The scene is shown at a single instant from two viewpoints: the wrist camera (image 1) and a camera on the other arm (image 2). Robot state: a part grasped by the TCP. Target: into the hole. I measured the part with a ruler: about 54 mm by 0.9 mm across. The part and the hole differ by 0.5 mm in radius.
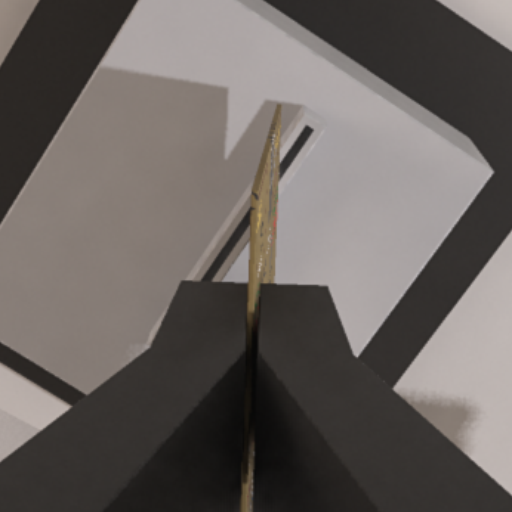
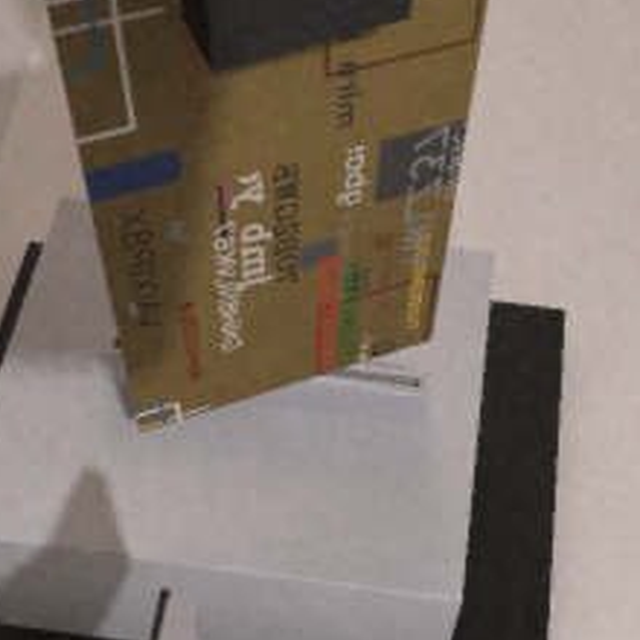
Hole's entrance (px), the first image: [234, 239]
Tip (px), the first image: [274, 239]
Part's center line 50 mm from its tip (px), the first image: [261, 311]
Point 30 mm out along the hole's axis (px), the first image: [226, 282]
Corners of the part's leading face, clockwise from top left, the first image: [276, 111], [281, 111], [271, 360], [267, 360]
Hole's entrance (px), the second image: [266, 362]
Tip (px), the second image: [289, 383]
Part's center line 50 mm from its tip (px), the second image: [287, 140]
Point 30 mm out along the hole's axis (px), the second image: [258, 239]
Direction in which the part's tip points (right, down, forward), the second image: [-0.05, 0.48, 0.88]
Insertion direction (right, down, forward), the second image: [-0.04, 0.45, 0.89]
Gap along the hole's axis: 3.3 mm
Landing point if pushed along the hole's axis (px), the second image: [290, 395]
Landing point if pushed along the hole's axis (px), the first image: [274, 235]
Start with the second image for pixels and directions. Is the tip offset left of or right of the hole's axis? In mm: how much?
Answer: Right, 3.9 mm
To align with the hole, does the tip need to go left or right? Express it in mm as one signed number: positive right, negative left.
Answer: -3.9
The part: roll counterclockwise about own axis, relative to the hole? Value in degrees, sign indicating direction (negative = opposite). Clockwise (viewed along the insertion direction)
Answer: +31
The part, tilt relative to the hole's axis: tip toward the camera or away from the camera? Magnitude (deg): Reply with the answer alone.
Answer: Toward, 2°
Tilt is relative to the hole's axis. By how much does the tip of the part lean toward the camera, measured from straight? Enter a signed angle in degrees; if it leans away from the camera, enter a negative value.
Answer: 2°
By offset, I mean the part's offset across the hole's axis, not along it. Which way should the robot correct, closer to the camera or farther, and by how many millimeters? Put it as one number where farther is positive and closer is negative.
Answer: +7.2 mm
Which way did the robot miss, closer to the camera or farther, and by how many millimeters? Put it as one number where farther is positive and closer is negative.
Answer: -7.2 mm
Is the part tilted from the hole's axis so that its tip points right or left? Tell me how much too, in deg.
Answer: Left, 1°
